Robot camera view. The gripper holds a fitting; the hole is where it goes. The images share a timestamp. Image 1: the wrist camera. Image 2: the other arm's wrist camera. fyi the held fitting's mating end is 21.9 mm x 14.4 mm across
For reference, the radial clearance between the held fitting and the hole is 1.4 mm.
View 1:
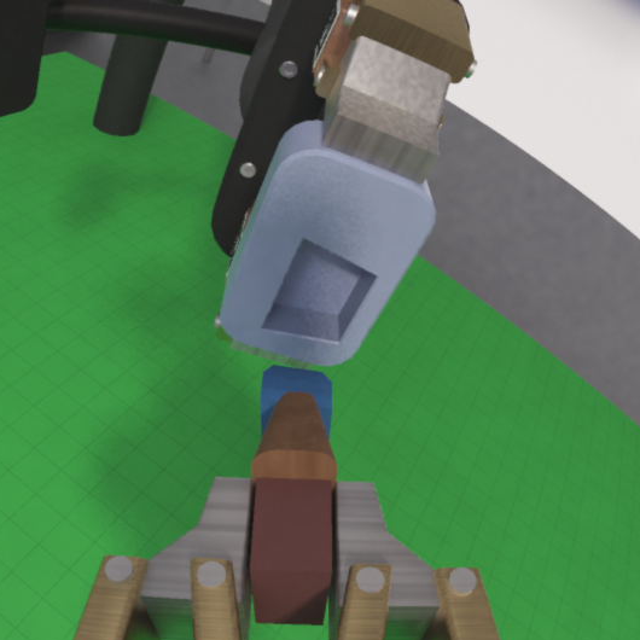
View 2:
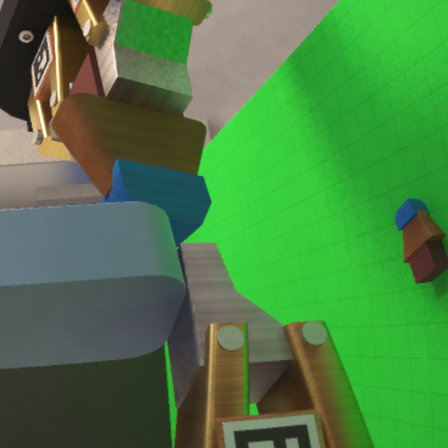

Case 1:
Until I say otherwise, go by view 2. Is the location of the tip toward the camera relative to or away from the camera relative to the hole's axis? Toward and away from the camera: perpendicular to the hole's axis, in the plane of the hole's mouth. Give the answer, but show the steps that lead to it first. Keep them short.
View 2: tip at (158, 234), hole at (65, 261)
View 1: tip at (297, 391), hole at (320, 299)
Let g be the gap along the axis, d the offset away from view 2's camera, and s the offset to the right in view 2
s ≈ 19.8 mm
In view 2 it looks 3.2 mm out along the axis: 0.84 g - 0.54 d + 0.05 s = 3.2
In view 1 it looks -4.9 mm across the axis (right is positive): 0.84 d - 0.55 s = -4.9
Solving: g = 7.2 mm, d = 7.1 mm
Answer: away
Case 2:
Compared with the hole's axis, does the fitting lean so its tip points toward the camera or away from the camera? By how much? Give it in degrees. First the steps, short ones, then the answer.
Tip at (158, 234)
30 mm back along its center line: (133, 135)
If it were straight, that would be at (133, 134)
The difference has a component of 0.9 px away from the camera
At about 2.84 px/mm, that's 0.9 / 2.84 = 0.3 mm
Its tail end leans asin(0.3 / 30) = 1° that way, so its tip points toward the camera
Answer: 1° toward
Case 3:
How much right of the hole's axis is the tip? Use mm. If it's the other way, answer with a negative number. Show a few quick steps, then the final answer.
Tip at (158, 234), hole at (65, 261)
Gap along the axis ≈ 7.2 mm
Pushed straight in, it lands at (165, 262)
Its miss has a component of 98.1 px right
Scale that way ≈ 4.95 px/mm
Offset = 98.1 / 4.95 = 19.8 mm
Answer: 19.8
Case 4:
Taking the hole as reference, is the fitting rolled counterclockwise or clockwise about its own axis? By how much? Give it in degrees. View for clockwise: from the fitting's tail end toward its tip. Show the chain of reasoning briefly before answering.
Across its tip, its midline runs from (126, 229) to (189, 239)
Matched to the hole, that would run from (122, 236) to (193, 231)
So it's rolled about 19° counterclockwise
Answer: 19° counterclockwise
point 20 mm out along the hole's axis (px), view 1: (319, 364)
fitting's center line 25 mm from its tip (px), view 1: (293, 482)
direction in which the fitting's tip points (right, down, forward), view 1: [0.02, -0.78, 0.63]
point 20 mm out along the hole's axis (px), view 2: (55, 184)
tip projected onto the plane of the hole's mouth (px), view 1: (298, 368)
